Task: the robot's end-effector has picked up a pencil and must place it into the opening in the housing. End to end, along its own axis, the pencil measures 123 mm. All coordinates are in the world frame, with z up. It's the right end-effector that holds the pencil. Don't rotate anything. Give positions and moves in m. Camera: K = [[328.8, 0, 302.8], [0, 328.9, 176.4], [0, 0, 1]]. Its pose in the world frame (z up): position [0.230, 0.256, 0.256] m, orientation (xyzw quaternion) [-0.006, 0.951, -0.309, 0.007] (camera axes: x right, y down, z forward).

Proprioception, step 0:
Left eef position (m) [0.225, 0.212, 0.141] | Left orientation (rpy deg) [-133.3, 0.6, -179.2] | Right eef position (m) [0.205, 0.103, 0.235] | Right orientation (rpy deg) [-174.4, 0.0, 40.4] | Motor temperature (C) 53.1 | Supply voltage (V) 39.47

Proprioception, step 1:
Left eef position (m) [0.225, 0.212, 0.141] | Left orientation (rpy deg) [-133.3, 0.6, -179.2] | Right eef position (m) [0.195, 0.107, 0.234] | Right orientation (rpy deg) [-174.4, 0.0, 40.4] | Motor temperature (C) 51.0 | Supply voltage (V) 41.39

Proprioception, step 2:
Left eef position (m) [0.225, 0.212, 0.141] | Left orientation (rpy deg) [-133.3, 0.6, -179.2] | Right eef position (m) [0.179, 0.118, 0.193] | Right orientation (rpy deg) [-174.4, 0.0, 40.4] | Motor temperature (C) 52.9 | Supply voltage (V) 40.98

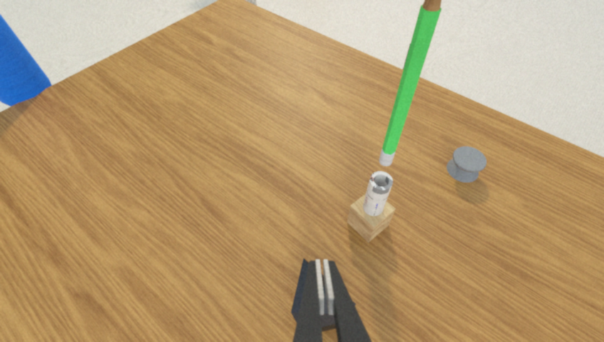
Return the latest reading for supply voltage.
40.98 V

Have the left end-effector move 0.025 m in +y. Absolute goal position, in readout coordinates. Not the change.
[0.225, 0.237, 0.141]

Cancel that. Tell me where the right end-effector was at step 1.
[0.195, 0.107, 0.234]

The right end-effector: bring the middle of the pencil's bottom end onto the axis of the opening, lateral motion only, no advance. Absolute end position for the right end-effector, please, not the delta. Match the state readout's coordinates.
[0.178, 0.119, 0.193]
